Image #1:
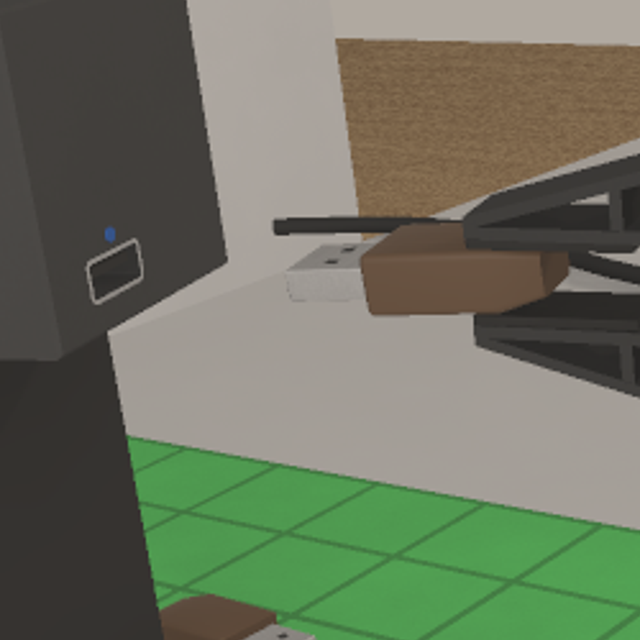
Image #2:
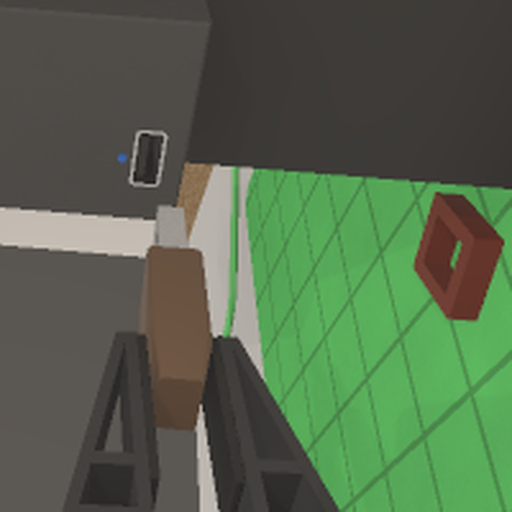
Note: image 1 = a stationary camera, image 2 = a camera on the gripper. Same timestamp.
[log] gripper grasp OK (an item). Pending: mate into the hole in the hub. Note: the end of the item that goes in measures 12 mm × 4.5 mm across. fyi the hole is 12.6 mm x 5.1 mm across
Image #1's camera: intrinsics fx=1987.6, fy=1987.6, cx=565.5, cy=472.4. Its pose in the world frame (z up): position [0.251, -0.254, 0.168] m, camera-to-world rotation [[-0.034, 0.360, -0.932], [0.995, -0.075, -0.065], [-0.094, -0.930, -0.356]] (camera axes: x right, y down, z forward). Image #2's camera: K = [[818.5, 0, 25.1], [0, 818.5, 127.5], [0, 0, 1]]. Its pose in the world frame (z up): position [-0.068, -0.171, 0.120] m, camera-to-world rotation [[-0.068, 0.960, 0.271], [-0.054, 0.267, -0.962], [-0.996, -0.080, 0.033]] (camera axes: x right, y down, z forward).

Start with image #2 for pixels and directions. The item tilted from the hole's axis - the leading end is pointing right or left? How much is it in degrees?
Right, 2°
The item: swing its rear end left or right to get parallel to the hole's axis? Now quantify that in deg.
Right, 2°
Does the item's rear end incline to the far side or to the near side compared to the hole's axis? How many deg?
Near side, 1°
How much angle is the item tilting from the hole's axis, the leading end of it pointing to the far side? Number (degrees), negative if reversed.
1
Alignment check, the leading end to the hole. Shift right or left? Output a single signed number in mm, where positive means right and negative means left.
-2.1
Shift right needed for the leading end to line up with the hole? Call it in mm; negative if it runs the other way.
-2.1
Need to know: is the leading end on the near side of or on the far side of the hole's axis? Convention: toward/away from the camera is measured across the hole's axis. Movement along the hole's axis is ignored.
Near side
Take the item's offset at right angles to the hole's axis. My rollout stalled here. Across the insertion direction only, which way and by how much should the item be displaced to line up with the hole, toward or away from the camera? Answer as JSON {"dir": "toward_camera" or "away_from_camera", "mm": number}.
{"dir": "away_from_camera", "mm": 3.5}
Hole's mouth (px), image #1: (115, 271)
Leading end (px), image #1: (306, 272)
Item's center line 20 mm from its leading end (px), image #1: (438, 268)
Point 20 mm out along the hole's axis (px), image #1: (241, 271)
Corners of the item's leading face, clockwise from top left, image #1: (283, 270), (321, 244), (327, 274), (289, 302)
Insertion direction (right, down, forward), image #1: [-0.94, -0.04, 0.34]
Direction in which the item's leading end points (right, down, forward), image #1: [-0.94, 0.00, 0.35]
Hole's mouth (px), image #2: (148, 159)
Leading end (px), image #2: (167, 232)
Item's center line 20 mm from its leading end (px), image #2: (172, 316)
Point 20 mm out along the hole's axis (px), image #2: (153, 221)
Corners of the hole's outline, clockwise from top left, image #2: (139, 132), (164, 134), (156, 184), (132, 182)
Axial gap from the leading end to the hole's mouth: 27.8 mm
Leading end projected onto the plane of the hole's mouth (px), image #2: (157, 144)
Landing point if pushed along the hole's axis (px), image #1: (131, 272)
